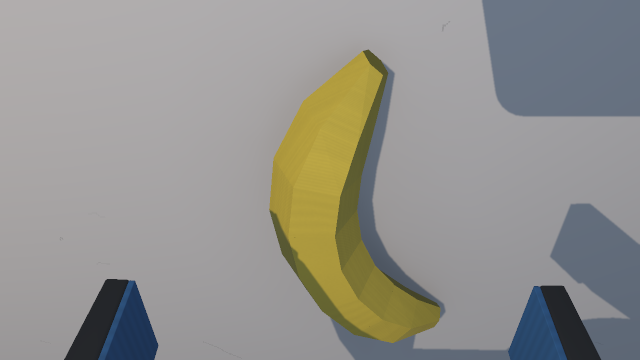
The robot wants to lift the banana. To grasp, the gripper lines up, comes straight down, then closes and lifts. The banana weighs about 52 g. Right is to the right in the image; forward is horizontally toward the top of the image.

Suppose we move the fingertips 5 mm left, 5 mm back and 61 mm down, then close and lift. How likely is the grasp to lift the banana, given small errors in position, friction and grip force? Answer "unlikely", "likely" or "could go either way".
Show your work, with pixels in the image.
Open fingertips: [190, 162] and [447, 164]
Their height above the table: 7 mm
Way in: clear.
The fingers overlap it by 18 mm from their tips.
Width at the pads: 30 mm
Once gripped, the pads press on it head-on.
Weight: about 52 g
Center of mass: [342, 240], 32 mm horizontally from the middle of where it's gripped
The pads can hold that.
Answer: likely
